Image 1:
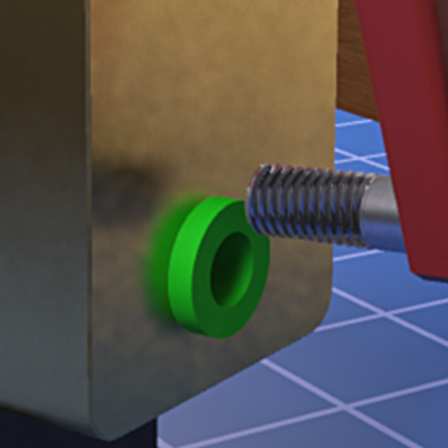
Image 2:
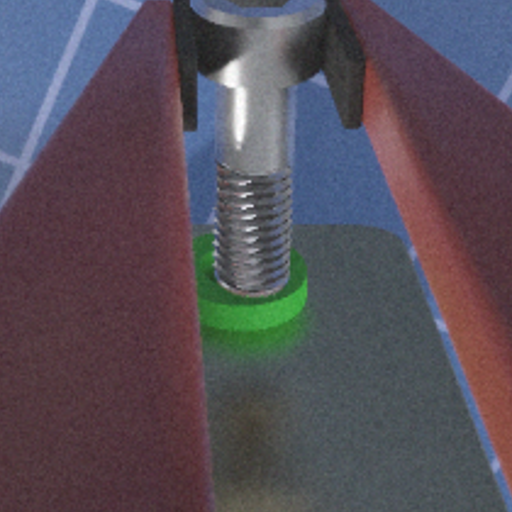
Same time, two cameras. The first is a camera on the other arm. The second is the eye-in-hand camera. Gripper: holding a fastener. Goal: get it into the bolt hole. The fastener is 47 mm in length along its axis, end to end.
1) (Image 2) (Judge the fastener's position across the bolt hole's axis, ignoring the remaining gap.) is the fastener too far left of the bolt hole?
no
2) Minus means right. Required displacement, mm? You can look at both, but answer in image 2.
2.2 mm
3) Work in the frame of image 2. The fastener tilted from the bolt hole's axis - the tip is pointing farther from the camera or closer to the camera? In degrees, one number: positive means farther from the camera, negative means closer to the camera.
4
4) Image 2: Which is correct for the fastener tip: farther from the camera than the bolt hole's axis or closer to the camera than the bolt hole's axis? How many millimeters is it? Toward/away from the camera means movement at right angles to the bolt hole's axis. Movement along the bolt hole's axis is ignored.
Closer, 13.5 mm
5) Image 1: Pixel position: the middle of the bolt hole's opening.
(232, 269)
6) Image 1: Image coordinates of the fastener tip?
(263, 198)
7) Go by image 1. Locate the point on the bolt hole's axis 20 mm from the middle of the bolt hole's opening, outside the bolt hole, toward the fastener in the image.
(335, 292)
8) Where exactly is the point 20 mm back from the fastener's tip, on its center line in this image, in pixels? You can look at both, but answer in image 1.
(370, 211)
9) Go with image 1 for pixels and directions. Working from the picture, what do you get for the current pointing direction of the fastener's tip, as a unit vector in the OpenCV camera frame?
[-0.84, -0.04, 0.54]
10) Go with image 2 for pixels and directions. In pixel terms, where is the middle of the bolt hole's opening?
(237, 266)
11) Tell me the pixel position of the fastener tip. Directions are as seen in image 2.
(251, 275)
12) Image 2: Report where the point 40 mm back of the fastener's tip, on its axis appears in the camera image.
(256, 40)
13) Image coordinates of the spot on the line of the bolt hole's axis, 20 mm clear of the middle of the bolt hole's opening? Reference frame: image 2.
(239, 159)
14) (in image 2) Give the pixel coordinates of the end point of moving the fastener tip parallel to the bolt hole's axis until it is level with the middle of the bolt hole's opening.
(250, 313)
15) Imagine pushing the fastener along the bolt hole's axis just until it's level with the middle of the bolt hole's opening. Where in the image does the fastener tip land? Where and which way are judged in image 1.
(228, 192)
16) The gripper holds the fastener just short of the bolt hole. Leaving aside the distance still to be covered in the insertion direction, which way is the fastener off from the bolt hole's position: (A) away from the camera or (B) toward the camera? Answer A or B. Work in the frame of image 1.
B
